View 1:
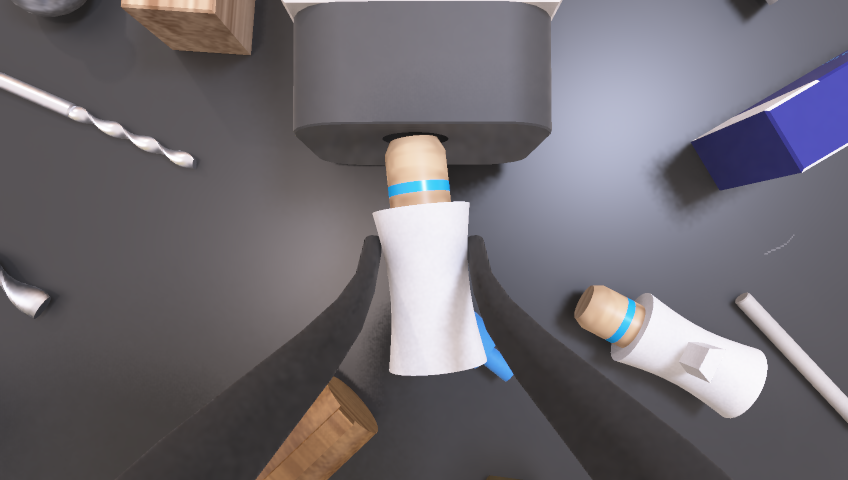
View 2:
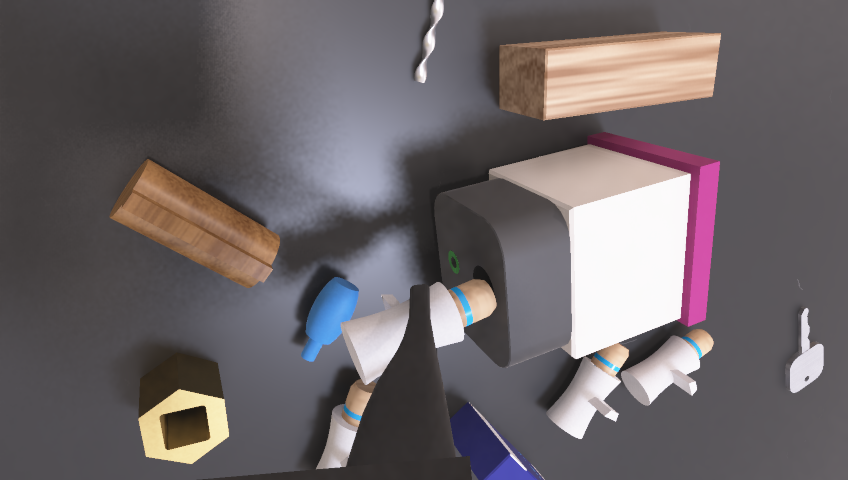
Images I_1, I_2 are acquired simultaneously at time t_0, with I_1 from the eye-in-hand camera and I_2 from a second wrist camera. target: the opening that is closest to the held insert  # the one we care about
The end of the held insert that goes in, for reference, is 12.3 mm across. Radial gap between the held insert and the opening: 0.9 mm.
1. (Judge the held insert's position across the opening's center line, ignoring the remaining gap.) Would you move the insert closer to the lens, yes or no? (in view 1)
No
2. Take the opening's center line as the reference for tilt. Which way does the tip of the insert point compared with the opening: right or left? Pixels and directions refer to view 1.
Left
